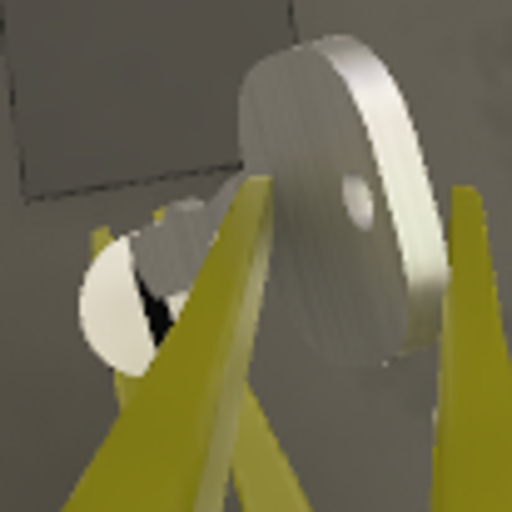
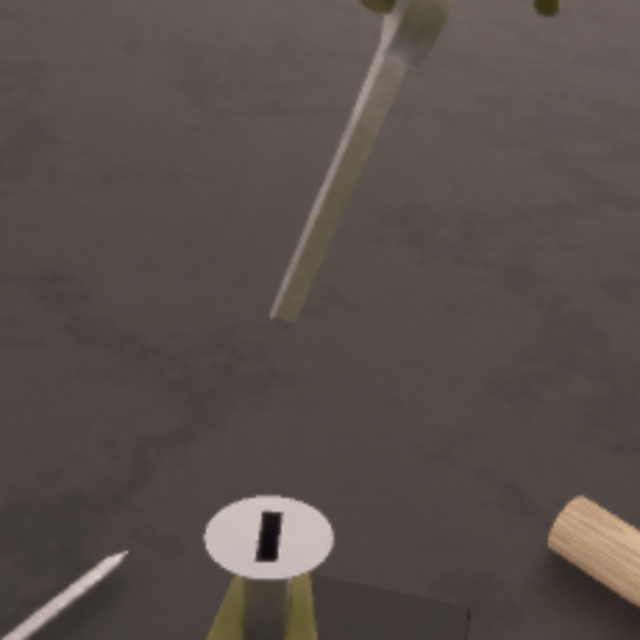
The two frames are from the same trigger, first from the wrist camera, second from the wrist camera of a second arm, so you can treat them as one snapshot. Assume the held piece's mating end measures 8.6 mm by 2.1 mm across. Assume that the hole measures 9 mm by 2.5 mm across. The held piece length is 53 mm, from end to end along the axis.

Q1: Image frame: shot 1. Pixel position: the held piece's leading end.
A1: (141, 248)
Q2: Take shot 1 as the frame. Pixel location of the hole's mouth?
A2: (154, 303)
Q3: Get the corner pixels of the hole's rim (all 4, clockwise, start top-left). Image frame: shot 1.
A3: (129, 263), (153, 255), (179, 342), (155, 350)
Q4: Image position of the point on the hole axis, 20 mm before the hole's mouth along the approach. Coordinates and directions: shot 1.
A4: (154, 302)
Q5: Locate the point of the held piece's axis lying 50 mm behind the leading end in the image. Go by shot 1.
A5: (386, 191)
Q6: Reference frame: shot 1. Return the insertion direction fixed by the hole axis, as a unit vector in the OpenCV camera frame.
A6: [-0.18, 0.18, 0.97]
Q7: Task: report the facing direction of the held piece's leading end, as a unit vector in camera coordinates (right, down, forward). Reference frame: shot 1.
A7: [-0.49, 0.21, 0.85]
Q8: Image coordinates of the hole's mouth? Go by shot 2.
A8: (269, 536)
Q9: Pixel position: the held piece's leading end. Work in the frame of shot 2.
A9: (279, 320)
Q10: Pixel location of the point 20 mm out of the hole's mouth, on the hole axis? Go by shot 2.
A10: (272, 389)
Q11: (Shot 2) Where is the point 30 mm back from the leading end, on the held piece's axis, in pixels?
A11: (392, 55)
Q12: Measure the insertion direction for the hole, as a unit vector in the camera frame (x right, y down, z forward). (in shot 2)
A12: [-0.08, 0.81, 0.58]
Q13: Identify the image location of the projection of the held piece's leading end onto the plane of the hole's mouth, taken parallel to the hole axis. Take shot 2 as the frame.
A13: (275, 510)
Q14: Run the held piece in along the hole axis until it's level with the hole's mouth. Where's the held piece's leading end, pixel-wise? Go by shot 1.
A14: (143, 256)
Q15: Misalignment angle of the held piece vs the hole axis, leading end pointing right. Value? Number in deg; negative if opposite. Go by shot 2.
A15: -18
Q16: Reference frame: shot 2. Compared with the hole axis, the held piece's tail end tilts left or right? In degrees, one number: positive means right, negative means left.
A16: 18
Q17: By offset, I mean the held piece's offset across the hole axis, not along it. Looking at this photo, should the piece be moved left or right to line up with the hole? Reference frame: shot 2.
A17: It should be moved left.
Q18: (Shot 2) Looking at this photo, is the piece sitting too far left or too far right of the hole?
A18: It's sitting too far right.
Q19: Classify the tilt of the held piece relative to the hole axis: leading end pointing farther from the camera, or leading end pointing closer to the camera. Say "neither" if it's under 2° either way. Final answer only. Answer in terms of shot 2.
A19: farther
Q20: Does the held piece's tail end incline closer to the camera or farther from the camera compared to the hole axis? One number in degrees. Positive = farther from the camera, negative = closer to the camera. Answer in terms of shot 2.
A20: -5
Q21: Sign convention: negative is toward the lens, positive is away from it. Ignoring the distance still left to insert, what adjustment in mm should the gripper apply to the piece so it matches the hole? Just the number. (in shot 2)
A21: -4.7
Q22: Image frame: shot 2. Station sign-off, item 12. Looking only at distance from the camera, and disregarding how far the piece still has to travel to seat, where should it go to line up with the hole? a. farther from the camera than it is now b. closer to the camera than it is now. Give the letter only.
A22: b
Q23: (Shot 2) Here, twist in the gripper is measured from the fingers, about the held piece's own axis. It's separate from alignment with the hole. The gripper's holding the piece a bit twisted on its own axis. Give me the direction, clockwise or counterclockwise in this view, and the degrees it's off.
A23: Counterclockwise, 21°
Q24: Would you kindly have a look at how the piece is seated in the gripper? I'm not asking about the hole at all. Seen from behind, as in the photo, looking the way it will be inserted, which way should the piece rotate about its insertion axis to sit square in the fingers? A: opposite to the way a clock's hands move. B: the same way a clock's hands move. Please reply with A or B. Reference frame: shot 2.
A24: B
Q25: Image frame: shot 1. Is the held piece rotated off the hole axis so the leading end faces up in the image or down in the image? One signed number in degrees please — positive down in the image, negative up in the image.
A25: 3
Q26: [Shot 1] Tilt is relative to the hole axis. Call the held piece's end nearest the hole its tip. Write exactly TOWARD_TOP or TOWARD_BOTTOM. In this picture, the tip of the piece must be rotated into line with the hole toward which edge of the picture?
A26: TOWARD_TOP
